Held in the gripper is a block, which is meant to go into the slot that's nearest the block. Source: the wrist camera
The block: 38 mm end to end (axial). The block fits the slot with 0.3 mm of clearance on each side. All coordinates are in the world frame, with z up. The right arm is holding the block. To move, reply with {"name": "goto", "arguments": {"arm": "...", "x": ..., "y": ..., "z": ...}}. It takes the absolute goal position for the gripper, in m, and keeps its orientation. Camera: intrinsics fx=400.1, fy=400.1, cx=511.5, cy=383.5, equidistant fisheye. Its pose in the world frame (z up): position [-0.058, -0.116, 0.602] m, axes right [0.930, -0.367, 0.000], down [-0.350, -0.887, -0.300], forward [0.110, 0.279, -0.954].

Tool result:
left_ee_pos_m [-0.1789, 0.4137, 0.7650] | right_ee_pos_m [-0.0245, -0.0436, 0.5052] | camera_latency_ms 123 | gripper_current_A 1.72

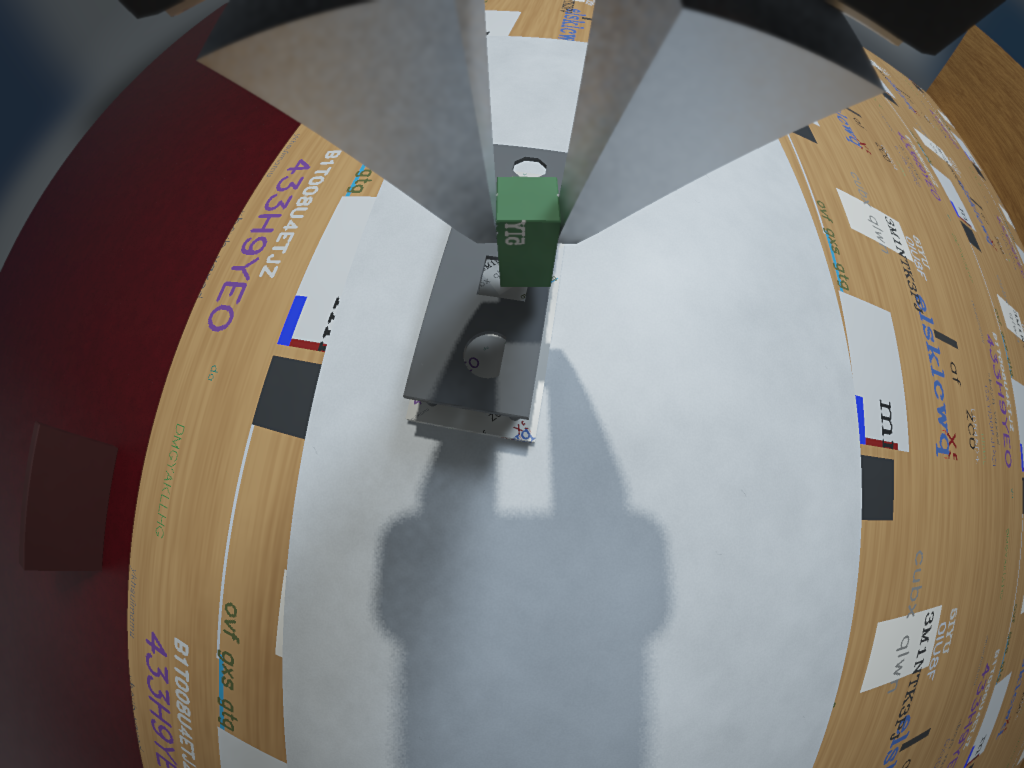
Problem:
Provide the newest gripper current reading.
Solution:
1.72 A
